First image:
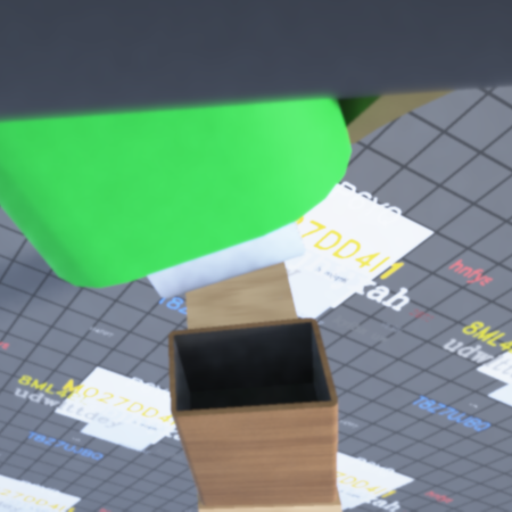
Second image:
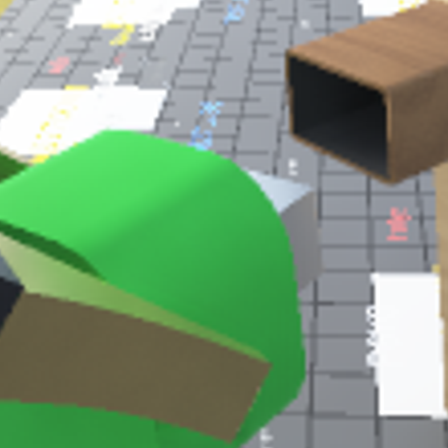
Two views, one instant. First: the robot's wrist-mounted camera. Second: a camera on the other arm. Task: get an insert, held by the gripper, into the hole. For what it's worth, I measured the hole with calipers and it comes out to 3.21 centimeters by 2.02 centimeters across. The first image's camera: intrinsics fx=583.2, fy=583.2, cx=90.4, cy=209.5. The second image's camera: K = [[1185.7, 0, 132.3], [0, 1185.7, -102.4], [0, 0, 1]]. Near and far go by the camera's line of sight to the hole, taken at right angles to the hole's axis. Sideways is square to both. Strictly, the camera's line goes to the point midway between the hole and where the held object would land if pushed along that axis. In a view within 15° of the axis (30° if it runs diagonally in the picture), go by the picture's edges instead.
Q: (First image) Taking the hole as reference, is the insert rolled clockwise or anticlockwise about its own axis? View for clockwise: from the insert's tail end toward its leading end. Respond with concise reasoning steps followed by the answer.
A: Across its leading end, its midline runs from (165, 268) to (293, 224)
Matched to the hole, that would run from (164, 266) to (294, 226)
So it's rolled about 2° anticlockwise
=> anticlockwise
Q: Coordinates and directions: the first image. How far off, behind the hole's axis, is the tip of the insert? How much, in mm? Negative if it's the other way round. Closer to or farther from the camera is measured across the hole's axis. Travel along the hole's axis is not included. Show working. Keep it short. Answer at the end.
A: The first image: leading end at (226, 247), hole at (245, 365)
The second image: leading end at (262, 211), hole at (336, 115)
Let g be the gap along the axis, d the offset away from the first image's camera, and s the offset to the right in the first image
s ≈ 0.0 mm
In the first image it looks 25.2 mm out along the axis: 0.55 g + 0.84 d = 25.2
In the second image it looks 22.6 mm out along the axis: 0.81 g + 0.29 d + 0.51 s = 22.6
Solving: g = 22.4 mm, d = 15.3 mm
=> 15.3
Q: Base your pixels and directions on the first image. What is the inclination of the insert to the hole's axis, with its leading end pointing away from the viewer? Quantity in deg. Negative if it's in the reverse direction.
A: -1
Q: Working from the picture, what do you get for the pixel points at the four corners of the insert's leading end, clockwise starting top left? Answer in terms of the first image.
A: (162, 240), (284, 197), (303, 255), (167, 298)
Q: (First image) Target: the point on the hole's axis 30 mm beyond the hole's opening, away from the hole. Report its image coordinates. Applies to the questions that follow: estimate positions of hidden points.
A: (231, 277)
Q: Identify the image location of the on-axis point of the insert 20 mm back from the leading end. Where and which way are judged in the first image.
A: (191, 182)
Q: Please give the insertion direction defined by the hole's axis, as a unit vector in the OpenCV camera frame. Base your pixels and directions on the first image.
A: [0.26, 0.73, 0.63]
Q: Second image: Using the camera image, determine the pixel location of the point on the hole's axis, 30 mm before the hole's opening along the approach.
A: (229, 156)
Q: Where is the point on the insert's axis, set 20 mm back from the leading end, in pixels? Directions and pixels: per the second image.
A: (202, 252)
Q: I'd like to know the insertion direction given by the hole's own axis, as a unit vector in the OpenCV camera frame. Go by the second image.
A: [0.84, -0.20, 0.50]
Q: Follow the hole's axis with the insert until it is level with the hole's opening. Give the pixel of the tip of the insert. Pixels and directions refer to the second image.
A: (341, 178)
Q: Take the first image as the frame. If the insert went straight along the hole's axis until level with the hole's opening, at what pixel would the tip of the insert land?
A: (237, 311)
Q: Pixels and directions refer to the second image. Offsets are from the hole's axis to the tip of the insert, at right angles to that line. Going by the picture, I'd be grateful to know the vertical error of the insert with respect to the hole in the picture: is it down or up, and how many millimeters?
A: Down, 13.1 mm
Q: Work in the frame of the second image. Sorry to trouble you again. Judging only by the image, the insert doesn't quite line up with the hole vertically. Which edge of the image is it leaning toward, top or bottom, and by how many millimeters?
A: Bottom, 13.1 mm
